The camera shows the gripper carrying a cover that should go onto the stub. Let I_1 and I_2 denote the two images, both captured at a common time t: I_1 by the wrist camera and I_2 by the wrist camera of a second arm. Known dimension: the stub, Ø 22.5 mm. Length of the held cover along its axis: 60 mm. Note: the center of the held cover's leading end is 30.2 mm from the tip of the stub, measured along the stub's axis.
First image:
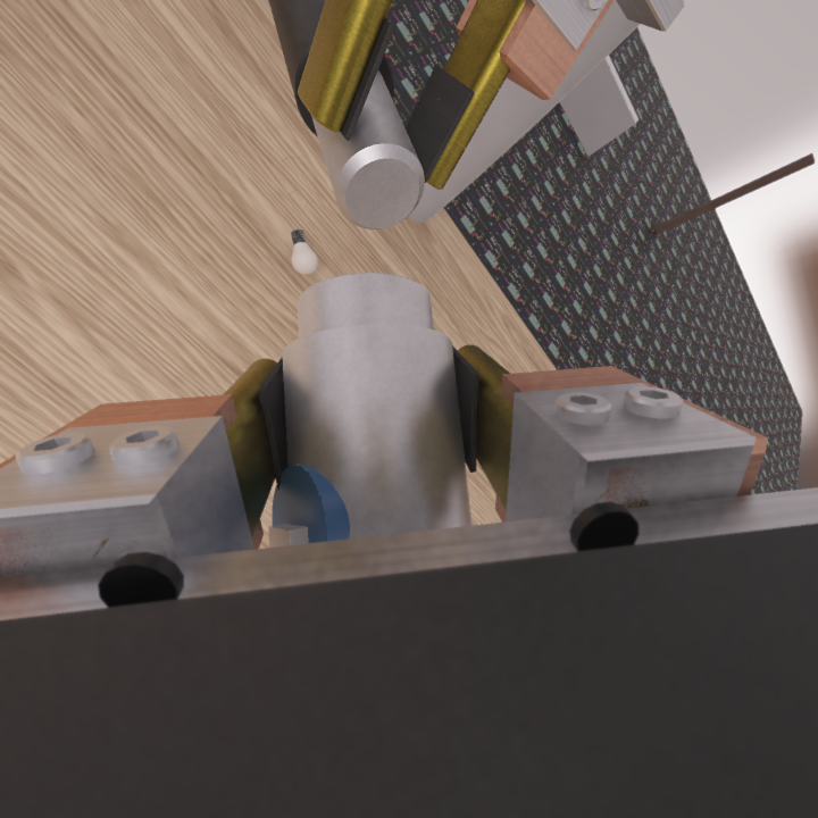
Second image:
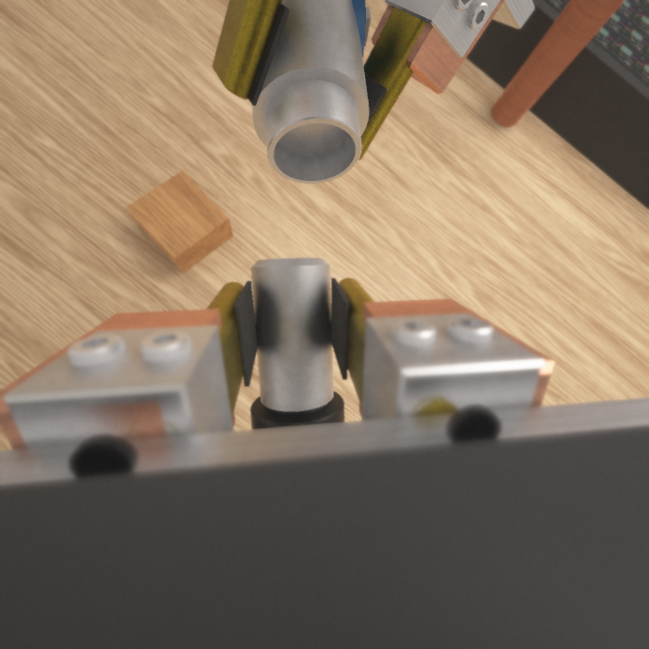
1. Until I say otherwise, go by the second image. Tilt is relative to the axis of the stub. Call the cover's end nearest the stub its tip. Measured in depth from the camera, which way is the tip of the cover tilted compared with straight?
Toward the camera

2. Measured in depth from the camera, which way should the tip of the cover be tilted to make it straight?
Away from the camera
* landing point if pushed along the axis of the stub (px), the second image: (318, 259)
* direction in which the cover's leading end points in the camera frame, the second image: [0.09, 0.98, -0.15]
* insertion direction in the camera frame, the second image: [0.03, 0.98, 0.17]
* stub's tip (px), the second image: (290, 259)

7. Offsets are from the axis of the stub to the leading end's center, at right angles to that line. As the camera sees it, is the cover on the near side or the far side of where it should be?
the far side
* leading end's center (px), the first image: (365, 304)
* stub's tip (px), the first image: (382, 196)
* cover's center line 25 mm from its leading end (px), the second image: (307, 82)
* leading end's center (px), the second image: (314, 155)
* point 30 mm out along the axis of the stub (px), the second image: (284, 146)
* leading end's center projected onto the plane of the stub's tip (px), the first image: (337, 208)
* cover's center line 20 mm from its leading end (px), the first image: (372, 396)

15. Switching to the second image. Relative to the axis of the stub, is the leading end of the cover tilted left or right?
right

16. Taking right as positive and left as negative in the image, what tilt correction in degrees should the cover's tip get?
-3°
